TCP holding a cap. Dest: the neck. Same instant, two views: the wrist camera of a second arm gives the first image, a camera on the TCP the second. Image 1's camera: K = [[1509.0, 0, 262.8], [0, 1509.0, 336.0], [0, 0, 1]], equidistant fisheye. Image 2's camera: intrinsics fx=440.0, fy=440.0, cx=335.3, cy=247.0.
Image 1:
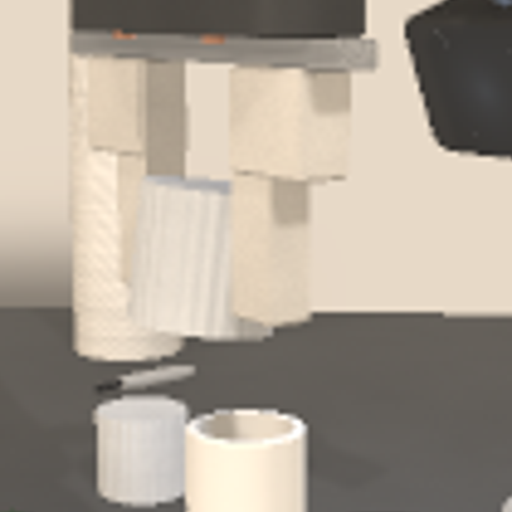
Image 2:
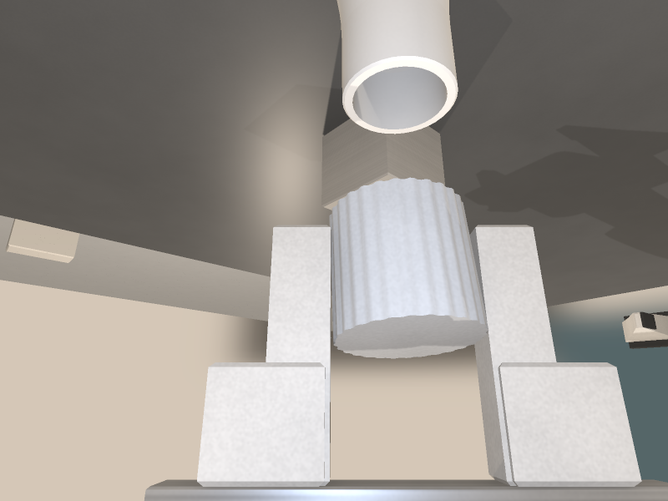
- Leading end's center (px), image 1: (200, 323)
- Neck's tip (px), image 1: (245, 426)
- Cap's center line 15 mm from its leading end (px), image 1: (207, 255)
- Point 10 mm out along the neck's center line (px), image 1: (245, 383)
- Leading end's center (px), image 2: (395, 217)
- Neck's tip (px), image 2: (399, 101)
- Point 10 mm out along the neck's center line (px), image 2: (401, 136)
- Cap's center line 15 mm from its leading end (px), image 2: (401, 274)
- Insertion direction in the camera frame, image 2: [0.00, -0.93, 0.36]
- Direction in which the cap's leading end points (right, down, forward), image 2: [-0.03, -0.88, 0.46]
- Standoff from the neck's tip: 25.1 mm
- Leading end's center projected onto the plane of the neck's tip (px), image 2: (390, 130)
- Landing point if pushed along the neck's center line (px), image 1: (201, 434)
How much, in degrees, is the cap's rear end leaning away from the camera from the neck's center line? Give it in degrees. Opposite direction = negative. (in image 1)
2
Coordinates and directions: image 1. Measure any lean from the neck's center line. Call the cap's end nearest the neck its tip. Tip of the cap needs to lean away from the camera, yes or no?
Yes
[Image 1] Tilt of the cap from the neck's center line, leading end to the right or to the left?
Left
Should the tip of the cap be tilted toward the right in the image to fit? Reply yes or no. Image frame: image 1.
yes
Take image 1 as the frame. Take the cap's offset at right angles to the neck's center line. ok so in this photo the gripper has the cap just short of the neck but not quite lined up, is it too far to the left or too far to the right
too far to the left
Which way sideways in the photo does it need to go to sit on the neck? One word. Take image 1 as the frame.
right
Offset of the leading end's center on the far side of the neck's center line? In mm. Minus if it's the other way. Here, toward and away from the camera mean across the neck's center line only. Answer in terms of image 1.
-6.0
